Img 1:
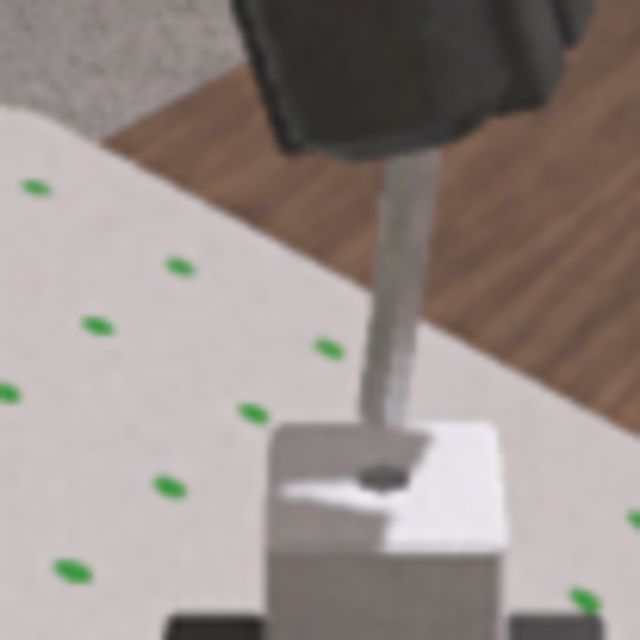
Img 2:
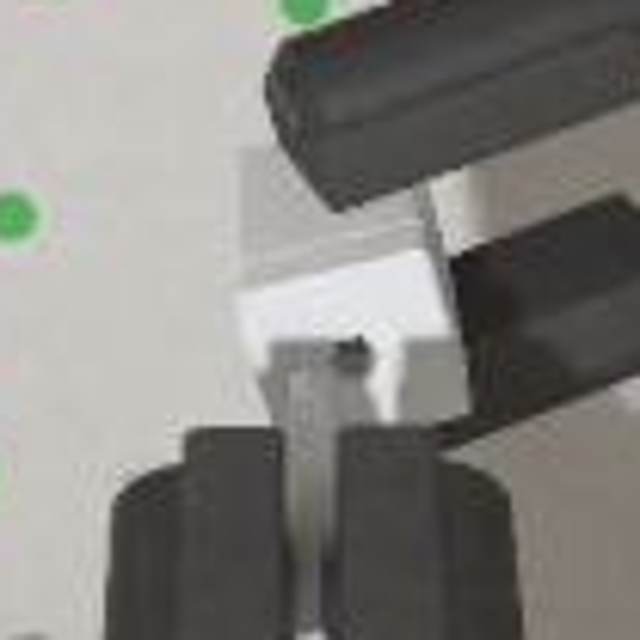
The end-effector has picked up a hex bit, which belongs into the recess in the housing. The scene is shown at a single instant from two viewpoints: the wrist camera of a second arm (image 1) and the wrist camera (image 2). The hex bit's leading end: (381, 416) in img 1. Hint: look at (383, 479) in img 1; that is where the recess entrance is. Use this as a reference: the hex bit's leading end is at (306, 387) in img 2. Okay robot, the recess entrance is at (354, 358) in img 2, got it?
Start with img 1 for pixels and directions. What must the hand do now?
Tilt the hex bit's tail end 6 degrees left, pivoting on its tip. Turn it 3 degrees clockwise, as seen from its tail end. Move the hex bit 3 mm toward the camera. Then push it straight in.
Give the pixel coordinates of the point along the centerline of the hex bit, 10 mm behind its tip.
(401, 257)
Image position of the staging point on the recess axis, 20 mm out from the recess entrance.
(383, 147)
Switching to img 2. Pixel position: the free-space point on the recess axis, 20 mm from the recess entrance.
(369, 520)
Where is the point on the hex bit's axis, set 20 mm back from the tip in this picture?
(311, 521)
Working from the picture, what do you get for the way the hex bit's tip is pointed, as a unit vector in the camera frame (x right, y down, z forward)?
[-0.01, -0.20, 0.98]
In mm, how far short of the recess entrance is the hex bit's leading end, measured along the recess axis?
2 mm
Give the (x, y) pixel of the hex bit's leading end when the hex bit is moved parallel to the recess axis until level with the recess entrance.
(306, 372)
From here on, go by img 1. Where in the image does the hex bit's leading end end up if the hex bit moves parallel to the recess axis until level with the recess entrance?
(381, 448)
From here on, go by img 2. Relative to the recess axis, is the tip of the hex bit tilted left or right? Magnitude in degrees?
0 degrees
